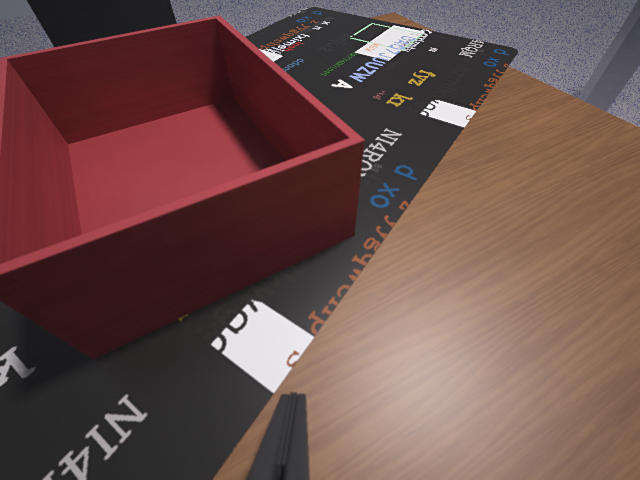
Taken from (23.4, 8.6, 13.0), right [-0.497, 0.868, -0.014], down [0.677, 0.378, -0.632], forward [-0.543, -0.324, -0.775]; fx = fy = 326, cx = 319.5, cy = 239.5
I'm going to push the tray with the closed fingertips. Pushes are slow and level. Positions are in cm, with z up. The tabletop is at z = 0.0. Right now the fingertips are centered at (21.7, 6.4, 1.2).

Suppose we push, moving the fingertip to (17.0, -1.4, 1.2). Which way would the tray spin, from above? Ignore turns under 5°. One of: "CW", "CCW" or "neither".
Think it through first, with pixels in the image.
The push goes from (293, 406) to (210, 226).
In the image, it goes mostly up.
The center of mass is at (177, 157). Projected to the push's height, it's at (182, 169).
The push's line passes through the center of mass.
Pushing up, through the center of mass, slides it with almost no turn.
Answer: neither
